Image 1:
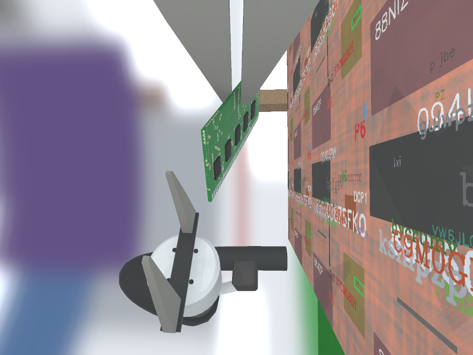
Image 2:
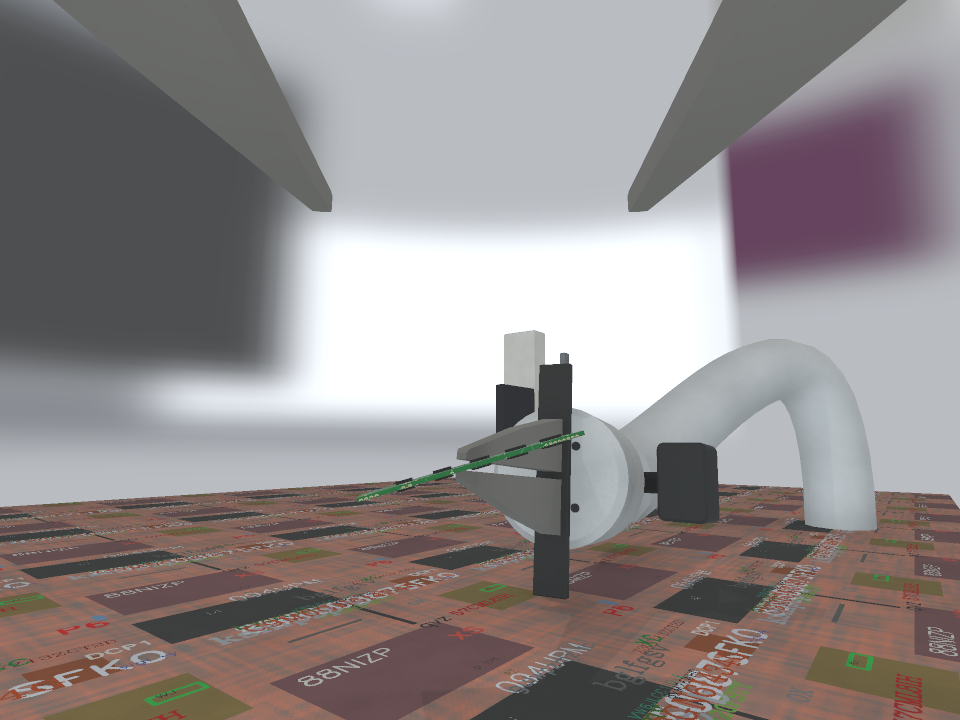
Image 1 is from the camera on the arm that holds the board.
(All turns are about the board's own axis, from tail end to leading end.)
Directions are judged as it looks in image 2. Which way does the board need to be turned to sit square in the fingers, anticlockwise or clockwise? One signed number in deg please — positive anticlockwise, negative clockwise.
-19

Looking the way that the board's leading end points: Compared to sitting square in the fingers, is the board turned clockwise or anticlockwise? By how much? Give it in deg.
Clockwise, 19°

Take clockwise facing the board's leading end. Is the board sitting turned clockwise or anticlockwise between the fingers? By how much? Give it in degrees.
Anticlockwise, 19°
